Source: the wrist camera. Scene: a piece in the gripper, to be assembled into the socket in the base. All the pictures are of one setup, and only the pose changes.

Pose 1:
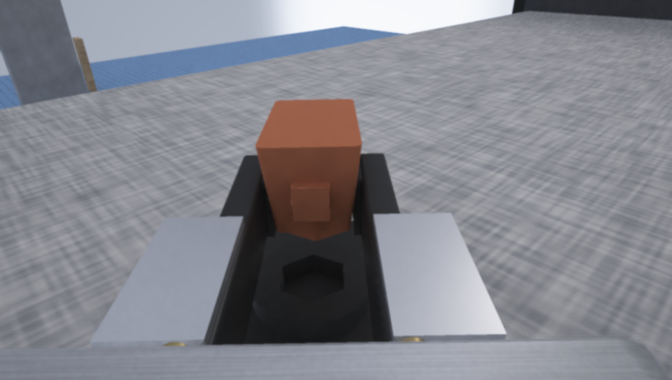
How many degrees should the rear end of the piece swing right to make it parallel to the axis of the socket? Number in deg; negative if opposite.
0

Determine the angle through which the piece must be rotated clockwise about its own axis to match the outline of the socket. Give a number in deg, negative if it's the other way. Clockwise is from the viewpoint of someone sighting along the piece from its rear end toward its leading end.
-1
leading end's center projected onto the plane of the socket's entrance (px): [318, 282]
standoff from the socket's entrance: 25.2 mm

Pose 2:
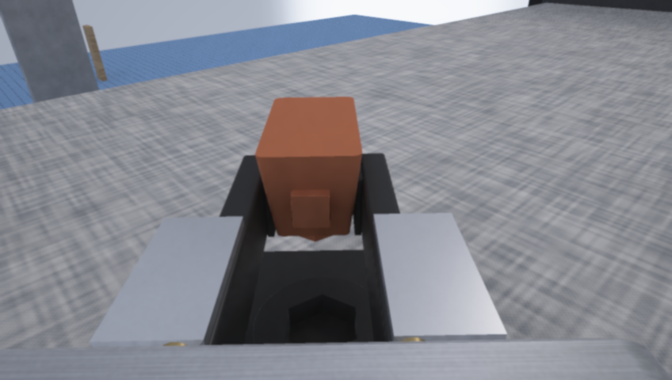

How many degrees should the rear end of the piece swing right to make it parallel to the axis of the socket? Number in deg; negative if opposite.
0

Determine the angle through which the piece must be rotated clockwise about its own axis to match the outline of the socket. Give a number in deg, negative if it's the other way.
0
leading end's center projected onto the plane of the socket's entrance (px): [318, 287]
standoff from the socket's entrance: 28.5 mm

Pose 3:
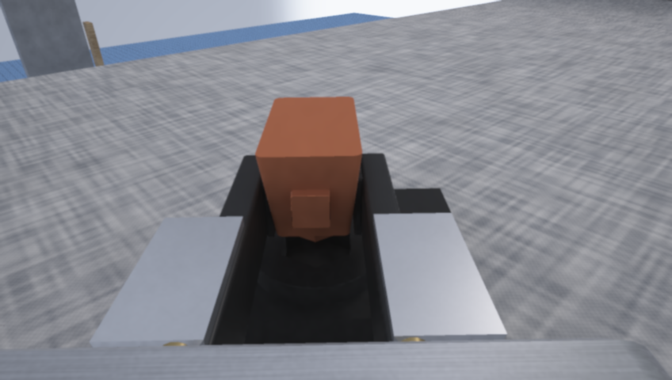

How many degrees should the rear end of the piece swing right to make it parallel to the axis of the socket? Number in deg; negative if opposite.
0

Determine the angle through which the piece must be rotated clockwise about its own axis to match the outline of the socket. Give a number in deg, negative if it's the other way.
0
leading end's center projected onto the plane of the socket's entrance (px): [316, 241]
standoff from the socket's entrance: 7.4 mm

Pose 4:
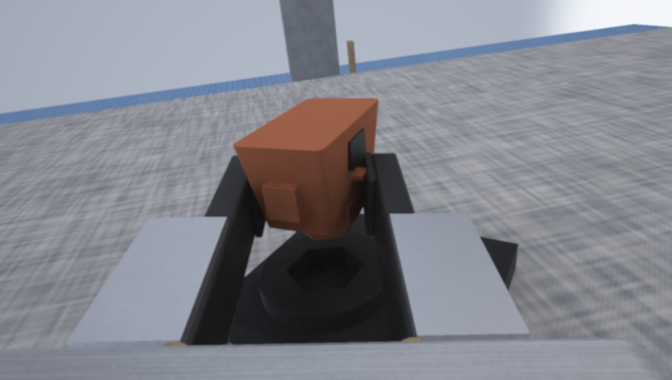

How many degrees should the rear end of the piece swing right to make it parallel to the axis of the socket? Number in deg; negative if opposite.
0

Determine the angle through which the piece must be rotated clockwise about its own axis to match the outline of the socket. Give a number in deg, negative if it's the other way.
8
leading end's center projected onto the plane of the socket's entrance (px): [331, 260]
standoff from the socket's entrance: 14.7 mm

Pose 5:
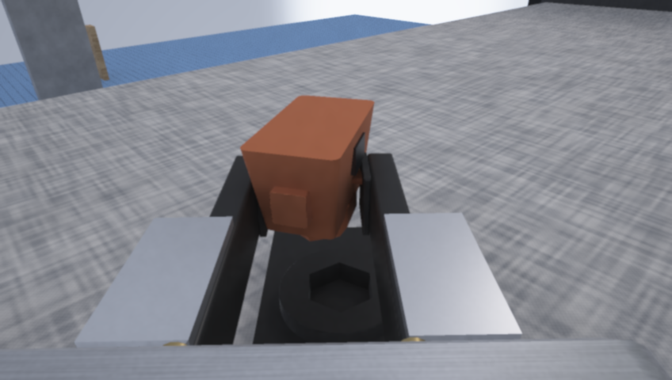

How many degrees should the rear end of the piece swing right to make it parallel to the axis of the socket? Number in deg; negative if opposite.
0

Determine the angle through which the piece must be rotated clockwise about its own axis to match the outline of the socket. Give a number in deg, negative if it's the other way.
-16
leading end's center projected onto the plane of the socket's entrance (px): [321, 289]
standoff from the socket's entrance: 29.6 mm

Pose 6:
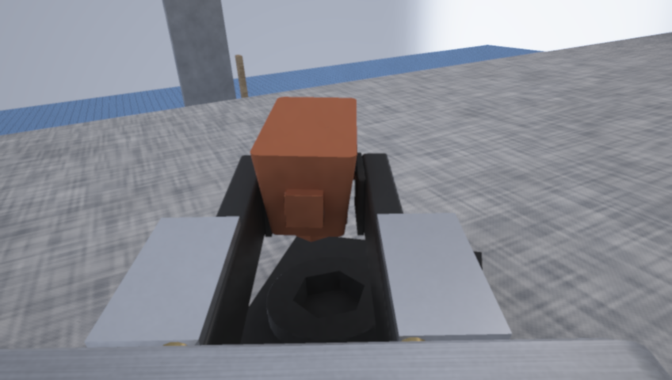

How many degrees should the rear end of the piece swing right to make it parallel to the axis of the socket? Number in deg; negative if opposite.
-3

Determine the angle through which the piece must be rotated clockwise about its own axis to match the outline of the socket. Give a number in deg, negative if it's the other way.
14
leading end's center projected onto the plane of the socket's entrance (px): [319, 291]
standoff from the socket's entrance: 28.6 mm

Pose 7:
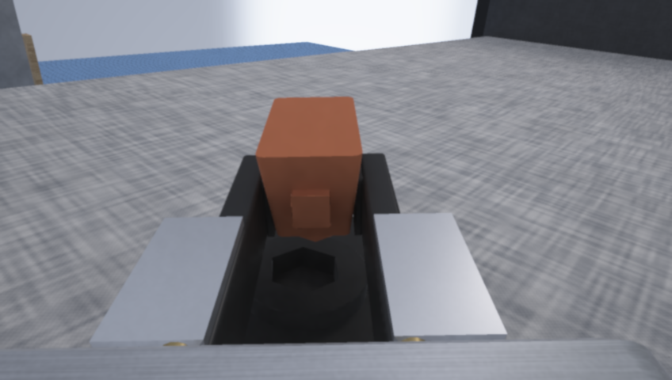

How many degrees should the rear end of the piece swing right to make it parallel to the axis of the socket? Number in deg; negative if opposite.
4

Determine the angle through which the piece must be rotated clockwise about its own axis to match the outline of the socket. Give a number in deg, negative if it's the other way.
-5
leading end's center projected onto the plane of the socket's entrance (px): [314, 268]
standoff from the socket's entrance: 18.7 mm

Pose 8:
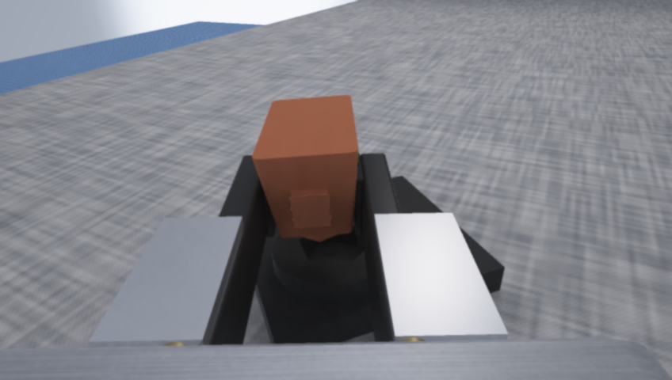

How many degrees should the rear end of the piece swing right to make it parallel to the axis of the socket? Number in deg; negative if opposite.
3

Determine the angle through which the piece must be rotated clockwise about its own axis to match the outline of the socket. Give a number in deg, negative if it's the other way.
-20
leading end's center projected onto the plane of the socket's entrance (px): [322, 255]
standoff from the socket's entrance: 13.6 mm
